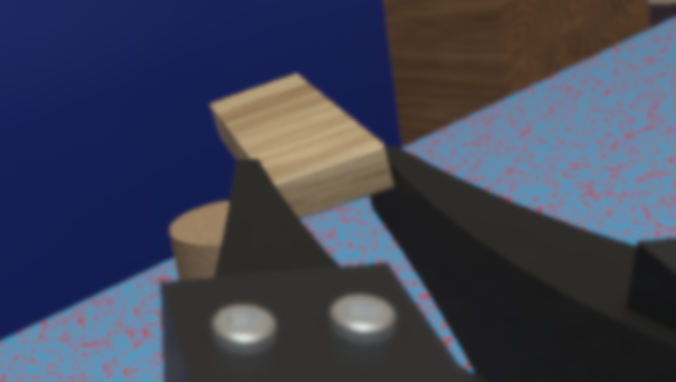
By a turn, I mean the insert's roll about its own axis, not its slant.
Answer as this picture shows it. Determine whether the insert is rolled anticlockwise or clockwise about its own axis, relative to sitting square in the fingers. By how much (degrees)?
15.2° anticlockwise
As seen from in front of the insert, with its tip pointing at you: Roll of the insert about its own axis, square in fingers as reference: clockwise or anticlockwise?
Clockwise
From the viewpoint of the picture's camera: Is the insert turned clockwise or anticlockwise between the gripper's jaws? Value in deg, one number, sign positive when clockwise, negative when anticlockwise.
-15.2
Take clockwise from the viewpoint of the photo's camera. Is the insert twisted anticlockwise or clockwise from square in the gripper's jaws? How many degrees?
15.2° anticlockwise
